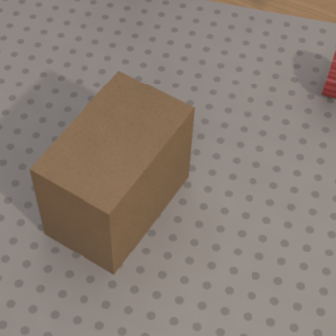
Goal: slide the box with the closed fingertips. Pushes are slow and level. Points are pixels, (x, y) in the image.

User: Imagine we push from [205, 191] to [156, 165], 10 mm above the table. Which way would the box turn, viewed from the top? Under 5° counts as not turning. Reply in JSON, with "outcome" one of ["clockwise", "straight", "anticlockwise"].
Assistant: {"outcome": "anticlockwise"}
